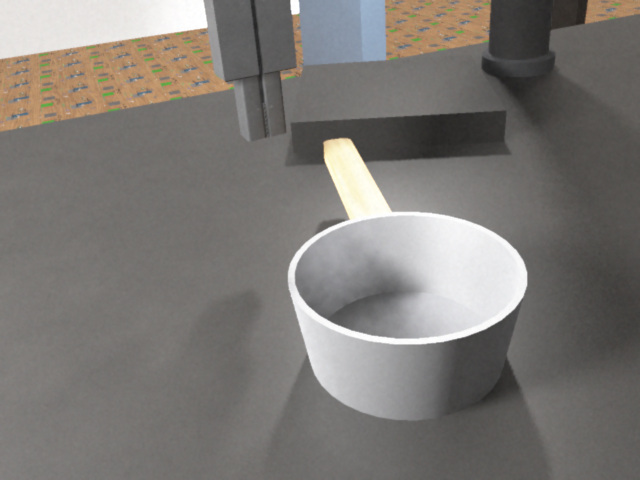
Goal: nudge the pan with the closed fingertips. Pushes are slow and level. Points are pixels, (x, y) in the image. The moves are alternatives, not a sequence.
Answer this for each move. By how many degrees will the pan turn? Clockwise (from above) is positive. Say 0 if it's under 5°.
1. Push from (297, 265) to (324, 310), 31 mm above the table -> -31
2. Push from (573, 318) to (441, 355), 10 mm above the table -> 38
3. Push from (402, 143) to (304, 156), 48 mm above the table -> -17
